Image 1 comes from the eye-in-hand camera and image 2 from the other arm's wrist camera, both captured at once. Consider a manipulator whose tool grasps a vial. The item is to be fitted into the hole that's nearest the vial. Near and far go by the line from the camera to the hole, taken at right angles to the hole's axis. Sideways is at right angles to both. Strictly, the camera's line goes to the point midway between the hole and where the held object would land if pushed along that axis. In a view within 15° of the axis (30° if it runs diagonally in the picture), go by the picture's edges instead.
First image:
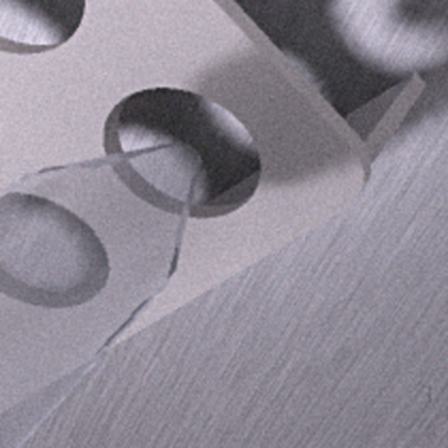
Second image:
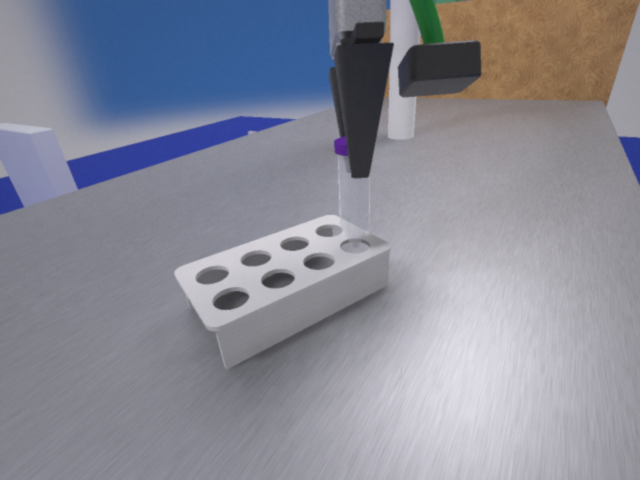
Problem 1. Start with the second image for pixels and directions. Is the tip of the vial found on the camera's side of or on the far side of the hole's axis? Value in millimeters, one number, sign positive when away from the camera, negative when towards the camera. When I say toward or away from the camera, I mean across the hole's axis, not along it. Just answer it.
0
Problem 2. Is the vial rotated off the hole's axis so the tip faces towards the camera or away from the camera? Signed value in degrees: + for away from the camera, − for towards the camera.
0
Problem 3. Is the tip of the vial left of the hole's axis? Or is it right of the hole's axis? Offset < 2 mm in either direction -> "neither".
neither
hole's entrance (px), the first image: (182, 155)
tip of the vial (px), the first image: (182, 157)
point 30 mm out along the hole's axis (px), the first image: (2, 313)
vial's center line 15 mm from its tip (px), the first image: (106, 224)
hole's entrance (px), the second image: (354, 245)
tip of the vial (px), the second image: (355, 245)
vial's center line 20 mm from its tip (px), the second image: (354, 219)
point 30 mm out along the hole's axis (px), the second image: (354, 205)
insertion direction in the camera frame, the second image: [0.06, 0.87, 0.48]
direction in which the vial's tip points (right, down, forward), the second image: [0.06, 0.88, 0.48]
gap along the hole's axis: 0 mm
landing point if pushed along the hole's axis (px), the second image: (355, 245)
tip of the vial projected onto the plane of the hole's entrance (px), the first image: (183, 156)
